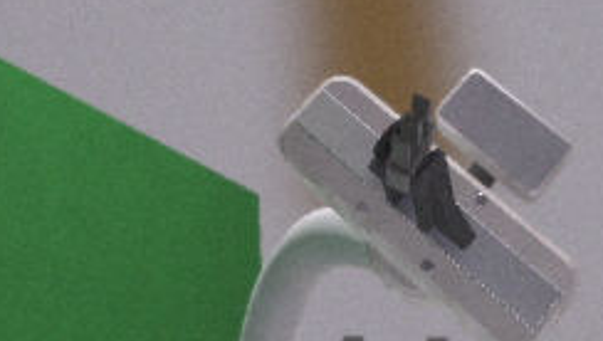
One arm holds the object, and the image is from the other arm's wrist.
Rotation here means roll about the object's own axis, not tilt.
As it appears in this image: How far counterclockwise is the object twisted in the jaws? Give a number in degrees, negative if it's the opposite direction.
16
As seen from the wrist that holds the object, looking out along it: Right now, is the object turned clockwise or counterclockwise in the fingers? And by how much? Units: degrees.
clockwise, 16 degrees
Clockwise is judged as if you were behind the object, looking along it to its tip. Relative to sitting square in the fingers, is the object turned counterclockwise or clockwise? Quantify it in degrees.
clockwise, 16 degrees
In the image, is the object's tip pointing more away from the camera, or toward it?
toward
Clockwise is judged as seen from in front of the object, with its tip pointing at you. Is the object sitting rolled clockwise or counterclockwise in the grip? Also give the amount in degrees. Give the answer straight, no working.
counterclockwise, 16 degrees
